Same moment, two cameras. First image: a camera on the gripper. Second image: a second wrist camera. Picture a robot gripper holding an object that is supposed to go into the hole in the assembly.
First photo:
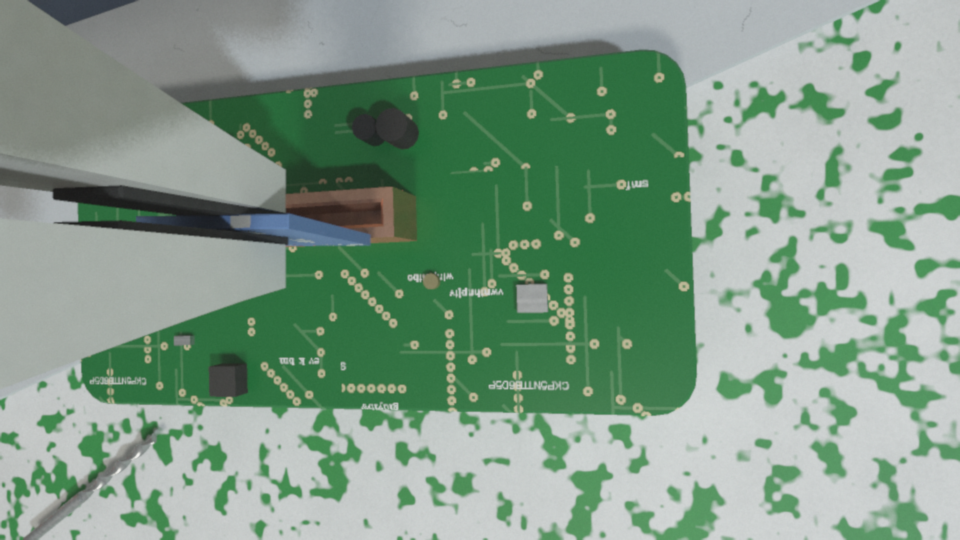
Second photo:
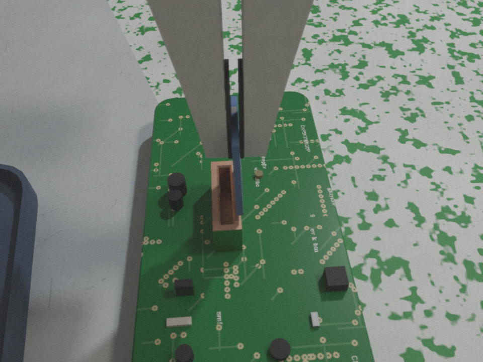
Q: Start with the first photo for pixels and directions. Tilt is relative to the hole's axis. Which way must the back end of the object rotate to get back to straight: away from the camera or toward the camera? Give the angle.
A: Away from the camera, 3°

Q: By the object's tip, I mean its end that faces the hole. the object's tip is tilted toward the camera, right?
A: no

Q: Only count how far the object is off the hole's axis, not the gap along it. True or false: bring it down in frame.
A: False

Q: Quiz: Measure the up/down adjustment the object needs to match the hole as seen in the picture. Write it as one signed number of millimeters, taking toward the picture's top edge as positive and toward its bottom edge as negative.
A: +5 mm

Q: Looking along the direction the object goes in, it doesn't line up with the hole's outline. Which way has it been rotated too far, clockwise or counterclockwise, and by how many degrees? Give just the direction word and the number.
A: clockwise 2

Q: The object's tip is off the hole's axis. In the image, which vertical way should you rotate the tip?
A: Up
